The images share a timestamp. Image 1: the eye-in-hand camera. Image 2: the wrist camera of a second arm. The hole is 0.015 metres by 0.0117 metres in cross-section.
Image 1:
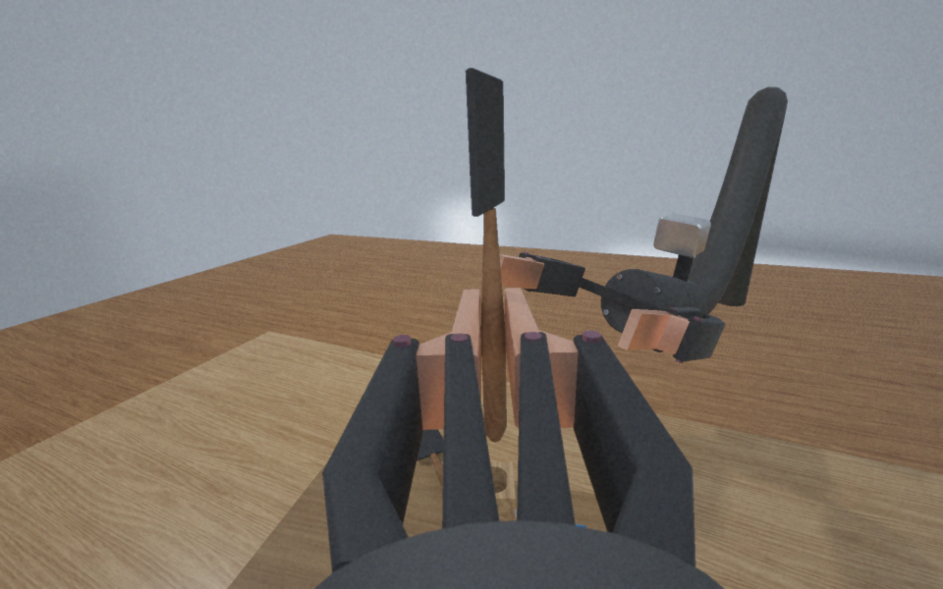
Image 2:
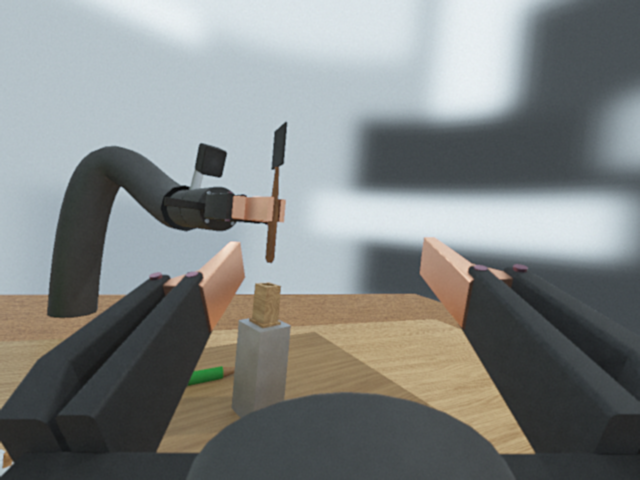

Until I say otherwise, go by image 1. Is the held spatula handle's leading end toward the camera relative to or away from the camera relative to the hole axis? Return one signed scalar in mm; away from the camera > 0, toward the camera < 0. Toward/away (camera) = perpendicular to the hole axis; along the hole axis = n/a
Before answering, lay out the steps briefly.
Image 1: leading end at (495, 436), hole at (493, 479)
Image 2: leading end at (269, 262), hole at (268, 284)
Let g be the gap along the axis, d the offset away from image 1's camera, and s the offset to the right in image 1
s ≈ 1.4 mm
In image 1 it looks 16.3 mm out along the axis: 0.71 g + 0.7 d = 16.3
In image 2 it looks 21.1 mm out along the axis: 0.98 g - 0.15 d - 0.11 s = 21.1
Solving: g = 21.9 mm, d = 1.1 mm
Final answer: 1.1
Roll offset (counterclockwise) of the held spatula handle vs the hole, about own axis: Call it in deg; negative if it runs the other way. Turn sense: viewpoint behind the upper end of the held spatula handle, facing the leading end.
-17
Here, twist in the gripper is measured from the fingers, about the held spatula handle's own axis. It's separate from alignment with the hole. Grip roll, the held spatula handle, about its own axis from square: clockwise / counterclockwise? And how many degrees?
18° clockwise
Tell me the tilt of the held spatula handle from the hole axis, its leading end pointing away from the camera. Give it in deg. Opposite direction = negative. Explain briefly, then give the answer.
If it were straight, the held spatula handle would be seen about 50° from end-on
It's seen about 50° from end-on
Its upper end leans 50 - 50 = 0°
Final answer: 0
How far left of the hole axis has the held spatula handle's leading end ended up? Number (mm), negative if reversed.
-1.4
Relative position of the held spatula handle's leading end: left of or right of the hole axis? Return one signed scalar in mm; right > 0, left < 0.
1.4
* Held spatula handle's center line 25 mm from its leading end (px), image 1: (494, 385)
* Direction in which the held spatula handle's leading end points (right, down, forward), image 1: [0.04, 0.93, 0.36]
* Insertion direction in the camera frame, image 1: [0.04, 0.94, 0.35]
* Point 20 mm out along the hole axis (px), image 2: (269, 264)
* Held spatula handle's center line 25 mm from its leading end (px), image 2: (271, 237)
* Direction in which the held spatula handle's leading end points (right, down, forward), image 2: [-0.08, 1.00, 0.02]
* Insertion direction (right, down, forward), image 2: [-0.09, 1.00, 0.03]
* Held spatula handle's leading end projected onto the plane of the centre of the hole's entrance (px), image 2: (267, 284)
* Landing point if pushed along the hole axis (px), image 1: (496, 477)
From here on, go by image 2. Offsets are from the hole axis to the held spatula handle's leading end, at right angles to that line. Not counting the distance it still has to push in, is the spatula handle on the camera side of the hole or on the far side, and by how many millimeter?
On the camera side, 1.7 mm.
